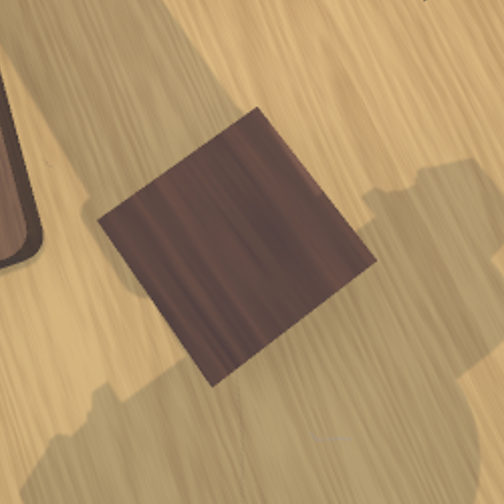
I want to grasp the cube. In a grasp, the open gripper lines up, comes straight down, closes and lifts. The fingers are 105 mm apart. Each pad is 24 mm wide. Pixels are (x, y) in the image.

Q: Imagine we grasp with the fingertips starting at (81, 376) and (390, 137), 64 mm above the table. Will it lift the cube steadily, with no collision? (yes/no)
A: no
